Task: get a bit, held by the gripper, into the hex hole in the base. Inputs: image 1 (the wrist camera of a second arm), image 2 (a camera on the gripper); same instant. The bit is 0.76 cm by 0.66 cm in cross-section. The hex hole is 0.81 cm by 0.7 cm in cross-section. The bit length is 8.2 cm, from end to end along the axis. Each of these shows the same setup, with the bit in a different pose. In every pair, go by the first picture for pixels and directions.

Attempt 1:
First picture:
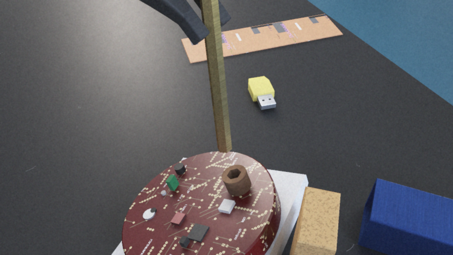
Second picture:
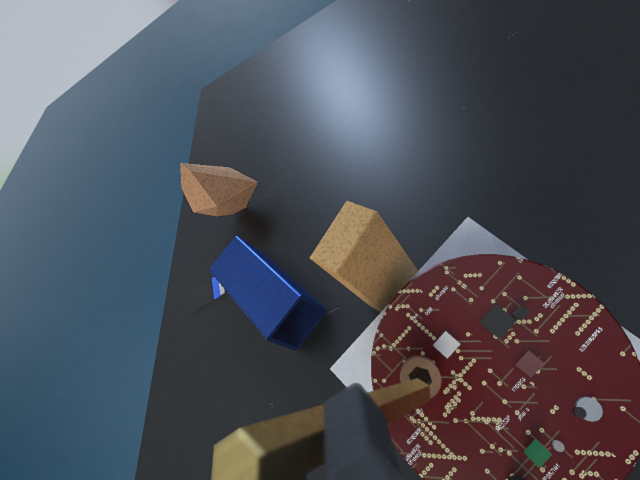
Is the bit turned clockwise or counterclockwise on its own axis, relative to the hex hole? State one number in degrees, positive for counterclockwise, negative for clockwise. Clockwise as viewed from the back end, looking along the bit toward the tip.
-14
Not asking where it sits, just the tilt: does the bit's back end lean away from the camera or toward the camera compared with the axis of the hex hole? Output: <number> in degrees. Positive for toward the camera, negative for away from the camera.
4
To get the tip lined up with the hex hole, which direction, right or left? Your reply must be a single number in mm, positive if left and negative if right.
0.8
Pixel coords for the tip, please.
(224, 149)
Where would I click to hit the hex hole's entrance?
(233, 173)

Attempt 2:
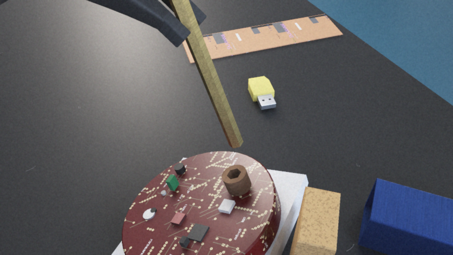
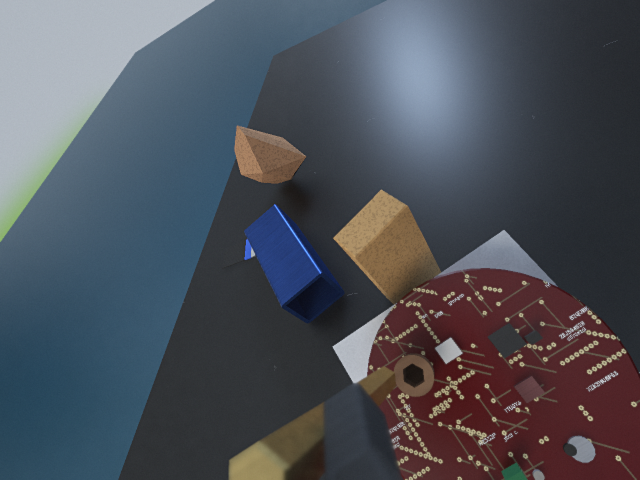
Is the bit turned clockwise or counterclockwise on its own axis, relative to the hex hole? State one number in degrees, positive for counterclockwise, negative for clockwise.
-1
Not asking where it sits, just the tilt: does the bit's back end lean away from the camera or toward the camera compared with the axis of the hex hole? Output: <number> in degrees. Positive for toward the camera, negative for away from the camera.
0
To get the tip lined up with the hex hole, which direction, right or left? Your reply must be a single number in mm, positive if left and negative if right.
7.4
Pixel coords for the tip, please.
(236, 144)
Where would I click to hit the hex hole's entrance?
(233, 173)

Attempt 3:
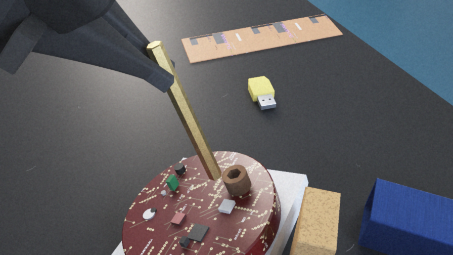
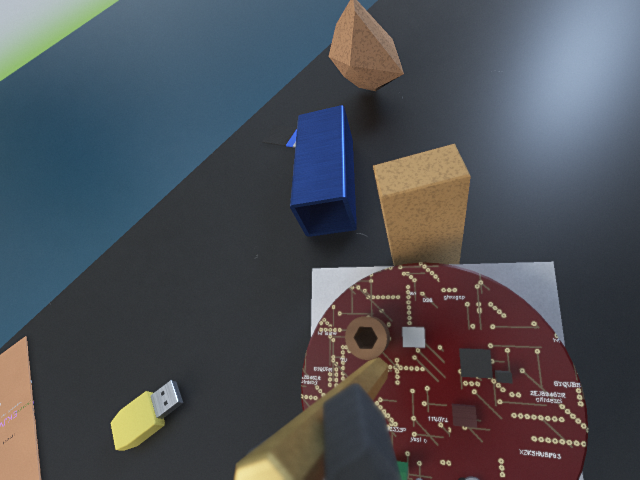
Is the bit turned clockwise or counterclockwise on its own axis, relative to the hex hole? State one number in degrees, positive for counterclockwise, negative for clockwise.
22
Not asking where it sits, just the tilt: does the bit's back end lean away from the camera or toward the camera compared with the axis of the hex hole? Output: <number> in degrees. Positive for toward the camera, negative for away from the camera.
0
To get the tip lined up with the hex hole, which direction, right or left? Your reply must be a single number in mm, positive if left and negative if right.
-9.5
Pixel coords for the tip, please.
(215, 176)
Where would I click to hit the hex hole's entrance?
(233, 173)

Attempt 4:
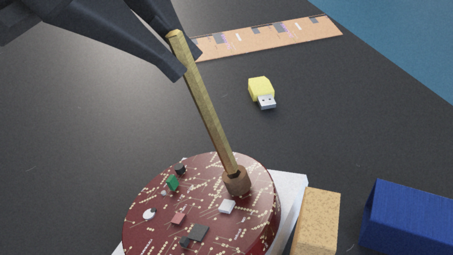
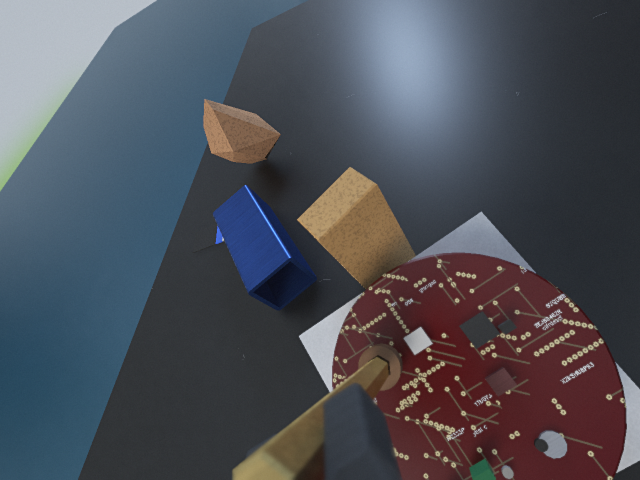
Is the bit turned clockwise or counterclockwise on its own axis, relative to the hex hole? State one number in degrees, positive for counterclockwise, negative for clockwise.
0
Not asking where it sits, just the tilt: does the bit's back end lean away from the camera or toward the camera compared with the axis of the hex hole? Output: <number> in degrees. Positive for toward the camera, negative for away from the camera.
0
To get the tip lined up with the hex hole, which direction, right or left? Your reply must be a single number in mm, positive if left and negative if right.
0.0
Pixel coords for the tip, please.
(232, 170)
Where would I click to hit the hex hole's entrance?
(233, 173)
